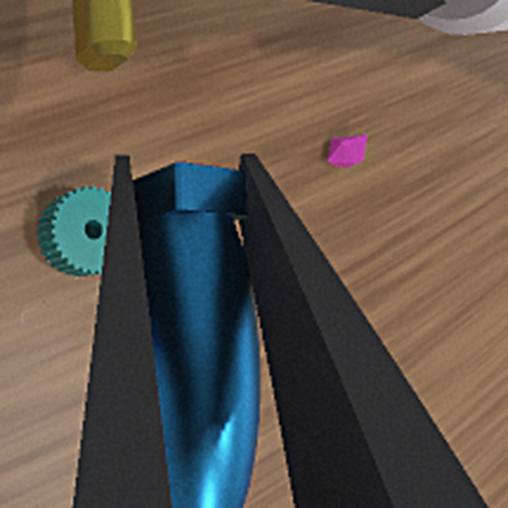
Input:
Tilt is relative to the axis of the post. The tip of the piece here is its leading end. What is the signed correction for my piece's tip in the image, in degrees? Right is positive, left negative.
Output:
-3.9°
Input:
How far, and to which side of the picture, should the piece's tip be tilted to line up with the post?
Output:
3.9° to the left
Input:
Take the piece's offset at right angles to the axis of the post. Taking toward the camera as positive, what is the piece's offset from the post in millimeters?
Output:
-32.3 mm
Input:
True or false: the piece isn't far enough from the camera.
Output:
False
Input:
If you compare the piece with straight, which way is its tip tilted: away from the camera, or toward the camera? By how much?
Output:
Away from the camera, 1.9 degrees
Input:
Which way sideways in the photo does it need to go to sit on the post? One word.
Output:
left
